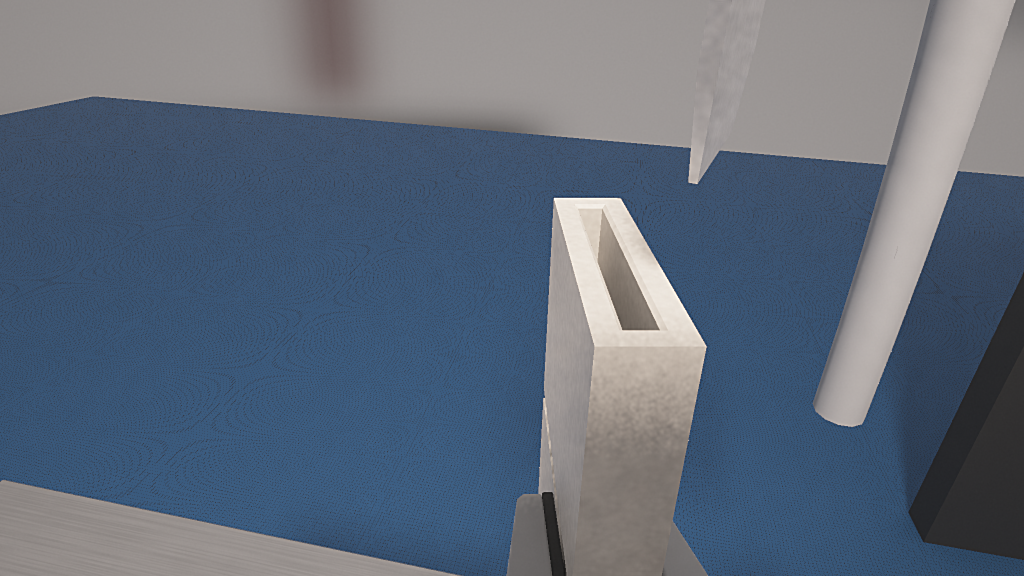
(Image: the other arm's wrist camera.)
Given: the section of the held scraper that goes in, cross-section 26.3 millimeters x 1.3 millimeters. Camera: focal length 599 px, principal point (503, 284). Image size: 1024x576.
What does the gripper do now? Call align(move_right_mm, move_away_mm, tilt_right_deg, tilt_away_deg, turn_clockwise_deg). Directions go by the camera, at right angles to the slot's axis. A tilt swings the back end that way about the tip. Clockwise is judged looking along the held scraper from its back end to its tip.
align(-7.8, 0.0, -1, -1, -26)
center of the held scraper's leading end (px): (713, 153)
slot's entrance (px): (610, 253)
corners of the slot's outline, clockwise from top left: (577, 205), (602, 205), (661, 327), (623, 327)
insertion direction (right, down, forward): [-0.01, 0.89, 0.45]
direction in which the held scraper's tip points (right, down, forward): [-0.04, 0.89, 0.45]
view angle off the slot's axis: 67°

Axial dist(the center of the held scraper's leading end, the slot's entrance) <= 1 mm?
no
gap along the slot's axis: 10 mm
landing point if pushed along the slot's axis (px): (694, 263)
